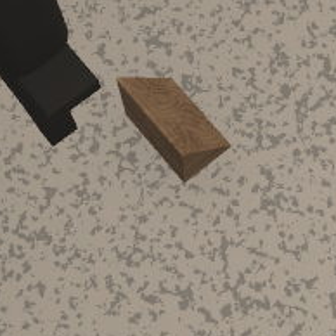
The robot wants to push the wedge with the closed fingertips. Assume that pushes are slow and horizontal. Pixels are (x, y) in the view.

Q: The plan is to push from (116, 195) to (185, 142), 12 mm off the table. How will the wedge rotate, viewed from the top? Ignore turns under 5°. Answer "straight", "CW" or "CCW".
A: CCW
